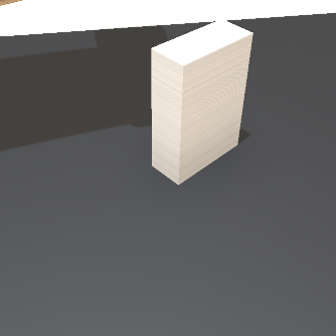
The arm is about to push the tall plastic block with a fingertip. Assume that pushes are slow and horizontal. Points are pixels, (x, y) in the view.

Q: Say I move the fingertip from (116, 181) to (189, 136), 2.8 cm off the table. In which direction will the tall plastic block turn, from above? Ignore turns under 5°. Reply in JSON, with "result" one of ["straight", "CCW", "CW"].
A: {"result": "CCW"}
